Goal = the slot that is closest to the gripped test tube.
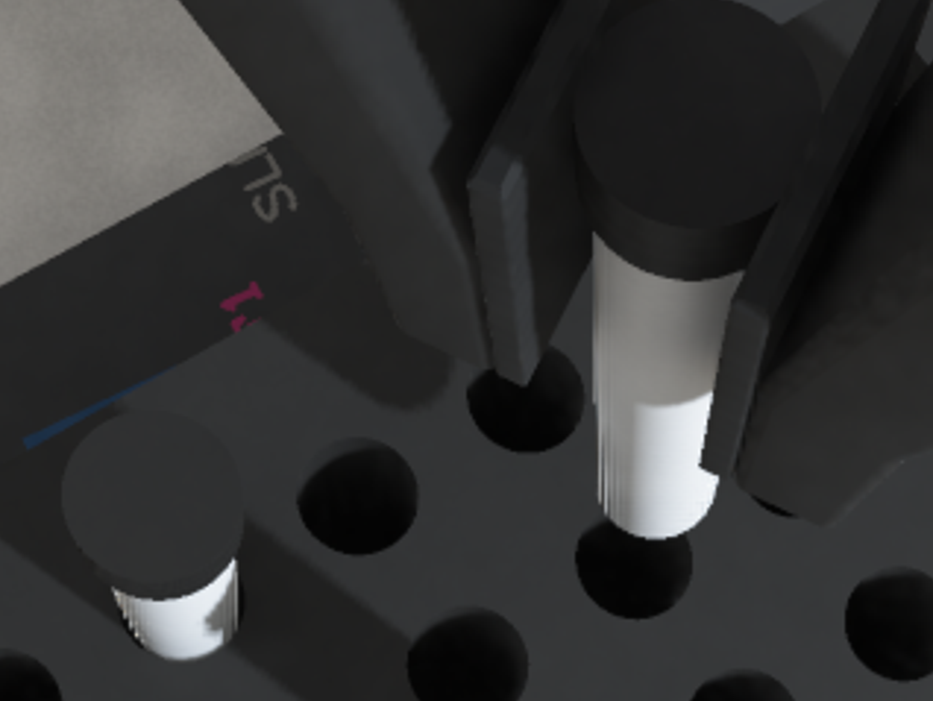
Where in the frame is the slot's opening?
(634, 560)

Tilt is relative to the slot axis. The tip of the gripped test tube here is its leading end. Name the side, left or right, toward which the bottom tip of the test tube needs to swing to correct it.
left

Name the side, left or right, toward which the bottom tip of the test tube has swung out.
right

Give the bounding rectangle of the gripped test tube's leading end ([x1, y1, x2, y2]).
[601, 429, 709, 534]

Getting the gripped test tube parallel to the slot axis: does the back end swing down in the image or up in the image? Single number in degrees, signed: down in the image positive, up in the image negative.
1

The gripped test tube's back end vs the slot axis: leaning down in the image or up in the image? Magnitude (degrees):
up, 1 degree

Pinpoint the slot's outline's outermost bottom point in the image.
(634, 619)

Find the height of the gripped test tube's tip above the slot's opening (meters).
0.018 m

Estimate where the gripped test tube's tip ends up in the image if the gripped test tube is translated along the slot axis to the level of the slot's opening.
(622, 526)

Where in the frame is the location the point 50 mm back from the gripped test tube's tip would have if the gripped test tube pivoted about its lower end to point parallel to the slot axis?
(792, 297)

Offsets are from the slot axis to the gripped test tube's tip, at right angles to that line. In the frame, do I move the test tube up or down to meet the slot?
down

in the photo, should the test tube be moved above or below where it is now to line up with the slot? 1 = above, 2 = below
2

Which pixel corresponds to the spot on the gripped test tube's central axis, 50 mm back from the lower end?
(677, 286)

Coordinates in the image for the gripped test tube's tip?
(655, 482)

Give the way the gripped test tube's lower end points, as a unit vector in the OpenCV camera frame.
[0.00, 0.16, 0.99]
